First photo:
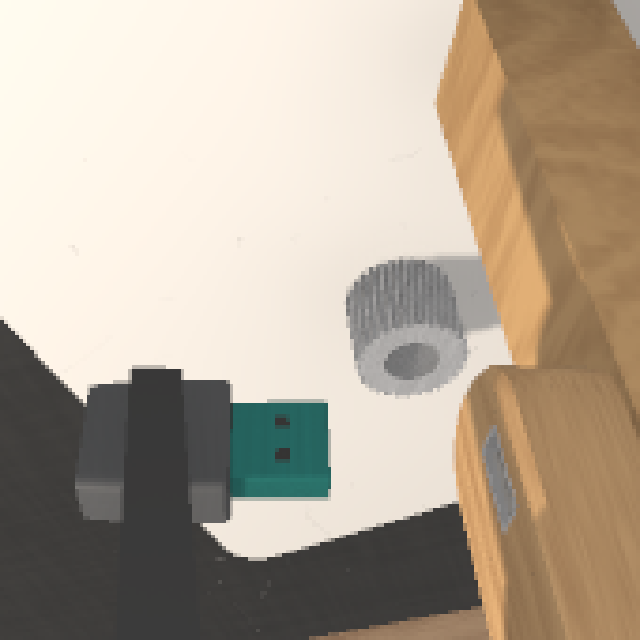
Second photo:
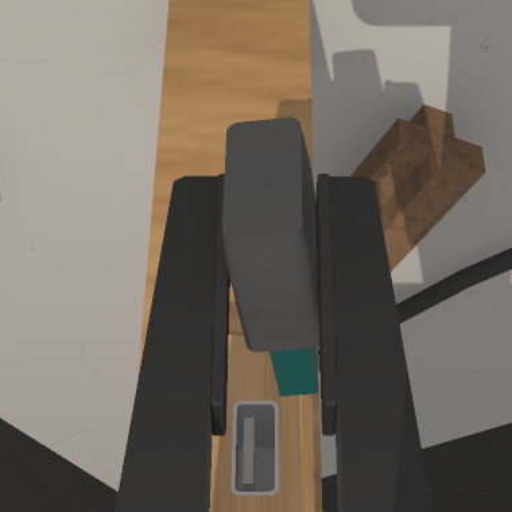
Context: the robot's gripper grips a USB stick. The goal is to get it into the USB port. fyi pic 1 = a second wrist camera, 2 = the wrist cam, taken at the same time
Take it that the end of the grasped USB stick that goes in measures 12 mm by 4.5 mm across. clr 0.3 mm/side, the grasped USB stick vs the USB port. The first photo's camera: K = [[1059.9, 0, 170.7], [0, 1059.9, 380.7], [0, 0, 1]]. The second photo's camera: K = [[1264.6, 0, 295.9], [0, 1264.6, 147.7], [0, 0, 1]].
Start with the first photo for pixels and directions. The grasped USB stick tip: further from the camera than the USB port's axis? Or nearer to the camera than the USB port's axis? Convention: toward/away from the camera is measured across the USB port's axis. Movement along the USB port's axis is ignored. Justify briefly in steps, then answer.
The first photo: leading end at [328, 449], USB port at [499, 478]
The second photo: leading end at [298, 353], USB port at [255, 447]
Let g be the gap along the axis, d the offset away from the first photo's camera, and s the offset downward in the first photo
s ≈ -3.1 mm
In the first photo it looks 20.1 mm out along the axis: 0.94 g + 0.34 d = 20.1
In the second photo it looks 5.3 mm across the axis (right is positive): -0.78 d - 0.63 s = 5.3
Solving: g = 22.9 mm, d = -4.3 mm
Final answer: nearer
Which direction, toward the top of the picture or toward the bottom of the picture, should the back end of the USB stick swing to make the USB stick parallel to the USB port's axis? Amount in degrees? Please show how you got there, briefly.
Leading end at [328, 449]
30 mm back along its center line: [87, 450]
If it were straight, that would be at [84, 443]
The difference has a component of 6.4 px toward the bottom of the picture
At about 8.09 px/mm, that's 6.4 / 8.09 = 0.8 mm
Its back end leans asin(0.8 / 30) = 2° that way, so its leading end points toward the top of the picture
Final answer: 2 degrees up
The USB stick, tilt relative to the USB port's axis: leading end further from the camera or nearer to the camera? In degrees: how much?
8 degrees nearer
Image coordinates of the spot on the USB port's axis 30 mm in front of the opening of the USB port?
[265, 472]
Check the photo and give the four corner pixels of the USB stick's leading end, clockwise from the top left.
[327, 400], [331, 477], [329, 499], [326, 422]
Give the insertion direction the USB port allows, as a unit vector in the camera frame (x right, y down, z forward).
[1.00, 0.03, 0.05]
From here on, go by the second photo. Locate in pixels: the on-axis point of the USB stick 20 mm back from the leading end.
[276, 241]
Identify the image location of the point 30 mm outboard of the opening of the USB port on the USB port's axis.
[252, 318]
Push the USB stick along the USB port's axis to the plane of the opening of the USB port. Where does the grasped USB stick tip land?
[296, 447]
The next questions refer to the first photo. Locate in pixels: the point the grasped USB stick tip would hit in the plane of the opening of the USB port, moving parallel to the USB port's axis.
[511, 453]
